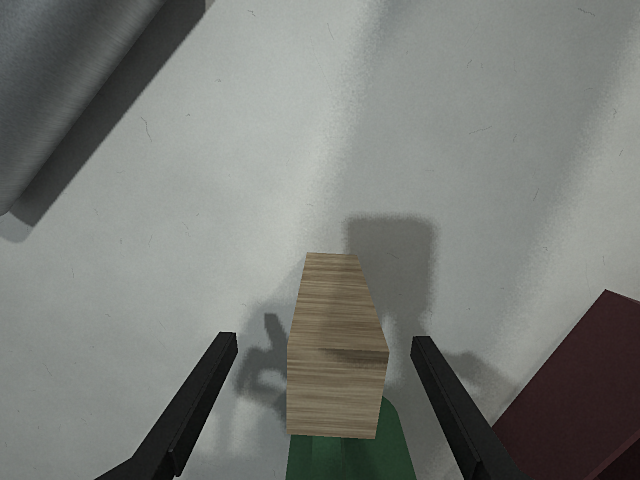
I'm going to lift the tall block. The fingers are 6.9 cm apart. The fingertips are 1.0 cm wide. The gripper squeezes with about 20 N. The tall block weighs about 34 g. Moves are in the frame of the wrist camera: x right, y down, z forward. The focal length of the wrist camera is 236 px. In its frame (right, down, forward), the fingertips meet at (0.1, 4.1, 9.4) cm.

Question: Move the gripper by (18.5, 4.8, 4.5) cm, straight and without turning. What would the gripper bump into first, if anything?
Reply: The tall block

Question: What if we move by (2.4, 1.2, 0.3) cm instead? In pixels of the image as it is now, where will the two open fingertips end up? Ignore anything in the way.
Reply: (297, 368) and (466, 372)

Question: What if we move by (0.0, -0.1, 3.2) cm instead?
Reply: (257, 314) and (387, 316)

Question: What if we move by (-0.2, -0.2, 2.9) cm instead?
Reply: (254, 313) and (386, 316)
